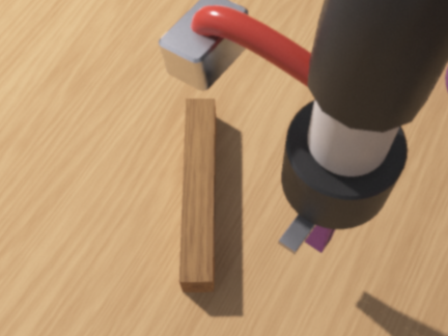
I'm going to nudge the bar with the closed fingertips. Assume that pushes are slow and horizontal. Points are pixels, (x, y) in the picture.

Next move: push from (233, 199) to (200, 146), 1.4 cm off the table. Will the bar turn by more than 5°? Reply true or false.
true

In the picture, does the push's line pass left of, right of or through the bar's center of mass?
Right of it

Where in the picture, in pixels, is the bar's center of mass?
(199, 191)

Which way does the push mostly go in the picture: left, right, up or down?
up
